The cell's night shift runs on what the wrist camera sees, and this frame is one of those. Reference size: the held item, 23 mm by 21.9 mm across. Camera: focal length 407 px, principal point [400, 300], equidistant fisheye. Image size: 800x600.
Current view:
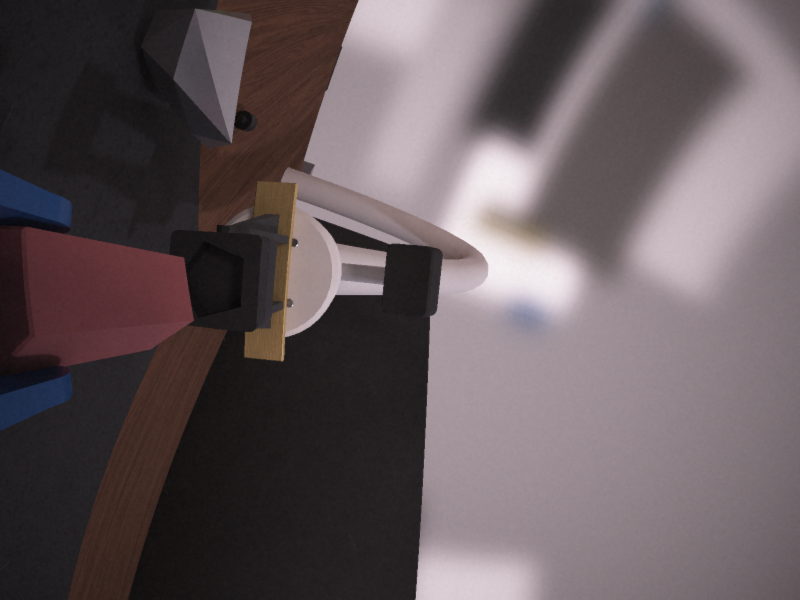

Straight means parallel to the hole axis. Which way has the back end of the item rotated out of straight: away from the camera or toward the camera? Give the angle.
Away from the camera, 5°
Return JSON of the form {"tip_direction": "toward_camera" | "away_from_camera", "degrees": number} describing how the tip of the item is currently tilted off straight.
{"tip_direction": "toward_camera", "degrees": 5}
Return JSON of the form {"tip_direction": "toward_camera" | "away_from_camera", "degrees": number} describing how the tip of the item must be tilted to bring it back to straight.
{"tip_direction": "away_from_camera", "degrees": 5}
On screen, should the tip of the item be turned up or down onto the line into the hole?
up
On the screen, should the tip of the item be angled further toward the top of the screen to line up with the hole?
Yes
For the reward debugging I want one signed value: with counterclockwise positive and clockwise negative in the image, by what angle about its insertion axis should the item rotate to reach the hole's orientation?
-16°
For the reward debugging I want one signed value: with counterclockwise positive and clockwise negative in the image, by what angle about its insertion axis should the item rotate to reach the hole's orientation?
-16°
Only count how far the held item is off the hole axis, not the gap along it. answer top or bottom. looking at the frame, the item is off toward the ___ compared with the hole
bottom
